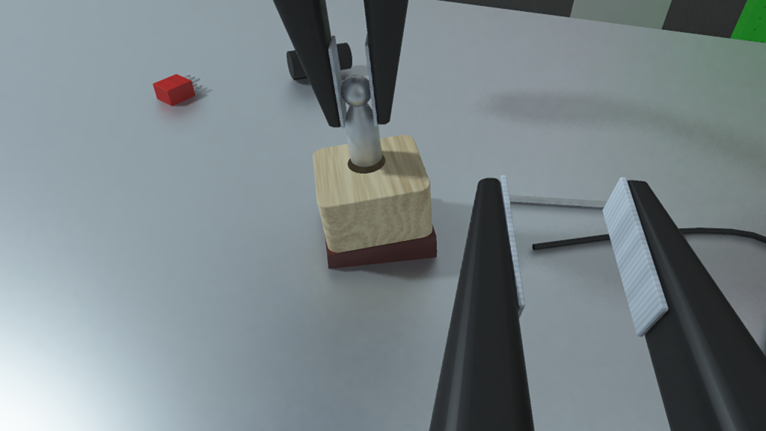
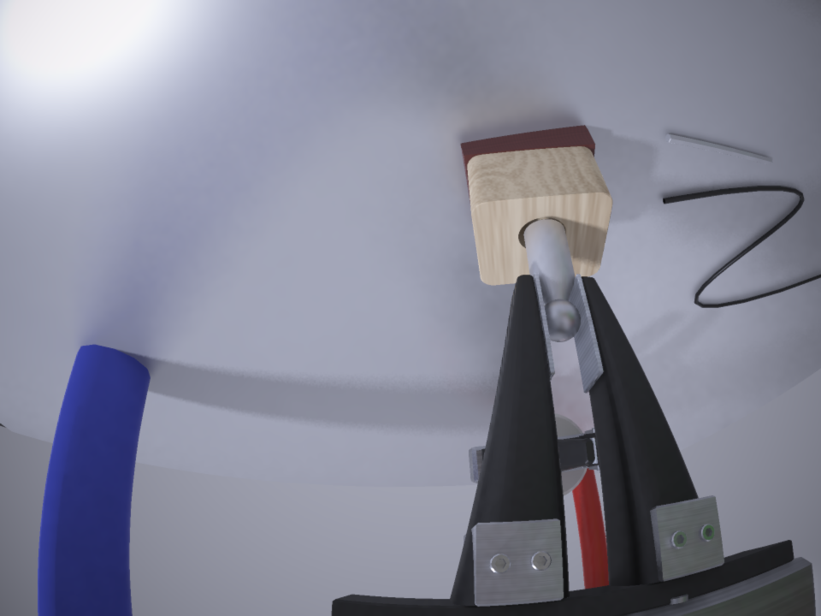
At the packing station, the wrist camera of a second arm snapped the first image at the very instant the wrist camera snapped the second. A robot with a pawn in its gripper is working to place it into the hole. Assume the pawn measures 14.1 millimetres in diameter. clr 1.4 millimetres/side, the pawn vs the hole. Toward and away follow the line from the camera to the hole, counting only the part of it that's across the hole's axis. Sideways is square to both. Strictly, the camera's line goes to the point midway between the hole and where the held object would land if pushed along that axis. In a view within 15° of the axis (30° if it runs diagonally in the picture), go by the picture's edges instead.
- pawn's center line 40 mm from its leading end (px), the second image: (562, 339)
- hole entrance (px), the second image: (542, 235)
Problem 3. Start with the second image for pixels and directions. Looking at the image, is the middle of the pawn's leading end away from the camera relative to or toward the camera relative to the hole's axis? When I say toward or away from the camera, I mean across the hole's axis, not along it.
toward
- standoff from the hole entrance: 0.8 mm
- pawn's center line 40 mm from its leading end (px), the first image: (354, 76)
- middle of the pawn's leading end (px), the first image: (366, 157)
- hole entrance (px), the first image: (366, 162)
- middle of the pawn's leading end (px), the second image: (544, 232)
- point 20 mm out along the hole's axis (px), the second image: (552, 281)
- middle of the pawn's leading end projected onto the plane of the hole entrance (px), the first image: (366, 159)
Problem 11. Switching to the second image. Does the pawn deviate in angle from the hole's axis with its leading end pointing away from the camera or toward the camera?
toward
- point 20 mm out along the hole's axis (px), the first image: (360, 122)
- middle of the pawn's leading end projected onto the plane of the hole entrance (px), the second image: (543, 230)
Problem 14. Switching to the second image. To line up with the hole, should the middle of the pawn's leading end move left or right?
left
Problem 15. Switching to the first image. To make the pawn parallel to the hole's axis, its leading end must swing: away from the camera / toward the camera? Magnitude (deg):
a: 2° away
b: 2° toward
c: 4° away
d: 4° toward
d
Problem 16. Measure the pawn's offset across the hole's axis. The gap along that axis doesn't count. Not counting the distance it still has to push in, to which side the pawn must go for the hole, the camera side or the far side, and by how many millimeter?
To the camera side, 2.3 mm.
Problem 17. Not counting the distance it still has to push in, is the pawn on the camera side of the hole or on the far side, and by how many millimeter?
On the far side, 2.3 mm.
